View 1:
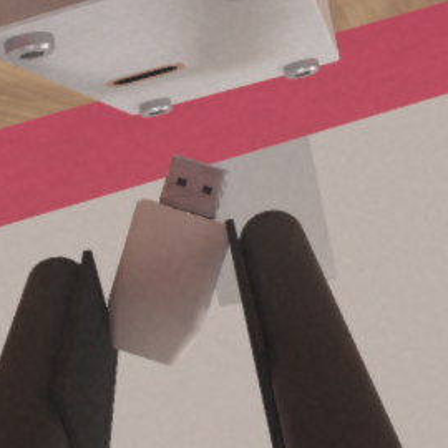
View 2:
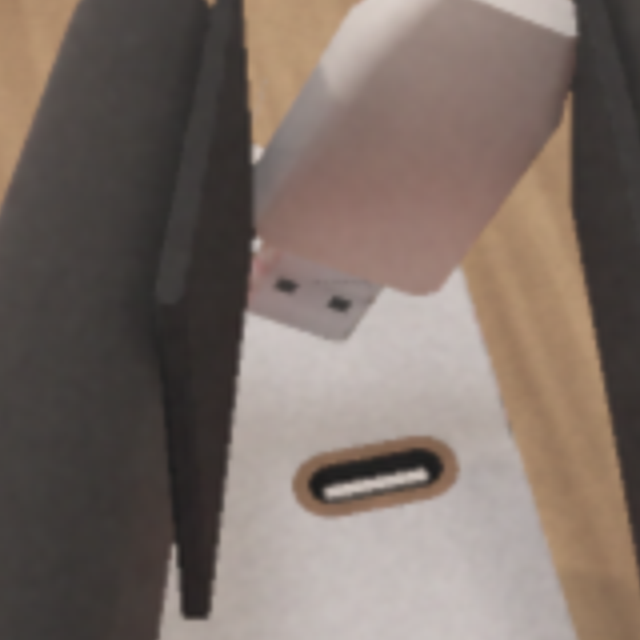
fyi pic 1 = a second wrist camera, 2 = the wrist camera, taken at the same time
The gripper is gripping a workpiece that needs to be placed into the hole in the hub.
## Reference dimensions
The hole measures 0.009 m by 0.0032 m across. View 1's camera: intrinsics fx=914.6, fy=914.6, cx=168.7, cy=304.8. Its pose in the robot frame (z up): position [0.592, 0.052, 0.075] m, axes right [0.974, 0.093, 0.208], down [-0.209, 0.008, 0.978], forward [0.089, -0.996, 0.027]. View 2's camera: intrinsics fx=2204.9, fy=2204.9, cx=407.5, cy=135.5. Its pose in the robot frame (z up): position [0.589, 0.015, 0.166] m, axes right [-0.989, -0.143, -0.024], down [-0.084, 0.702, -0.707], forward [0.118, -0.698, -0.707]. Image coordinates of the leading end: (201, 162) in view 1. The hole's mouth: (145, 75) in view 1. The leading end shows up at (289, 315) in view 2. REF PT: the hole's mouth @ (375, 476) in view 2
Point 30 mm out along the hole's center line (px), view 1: (191, 295)
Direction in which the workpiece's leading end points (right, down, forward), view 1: [0.29, -0.95, -0.15]
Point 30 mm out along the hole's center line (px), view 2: (357, 156)
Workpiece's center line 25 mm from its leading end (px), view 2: (482, 30)
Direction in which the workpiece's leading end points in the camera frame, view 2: [-0.47, 0.69, 0.55]
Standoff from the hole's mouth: 13 mm
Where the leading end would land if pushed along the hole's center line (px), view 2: (301, 438)
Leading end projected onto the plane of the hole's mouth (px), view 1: (182, 72)
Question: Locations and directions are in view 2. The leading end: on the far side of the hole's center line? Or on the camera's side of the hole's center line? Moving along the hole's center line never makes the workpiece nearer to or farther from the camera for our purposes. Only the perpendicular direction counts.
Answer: Far side
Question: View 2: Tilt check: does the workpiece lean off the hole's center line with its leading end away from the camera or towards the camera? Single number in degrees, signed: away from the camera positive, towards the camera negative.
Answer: -3.5
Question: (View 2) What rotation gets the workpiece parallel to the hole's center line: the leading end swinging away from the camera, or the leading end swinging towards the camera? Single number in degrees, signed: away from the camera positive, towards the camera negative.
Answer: 3.5
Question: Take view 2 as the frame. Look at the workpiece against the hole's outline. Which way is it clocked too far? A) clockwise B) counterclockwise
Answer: A
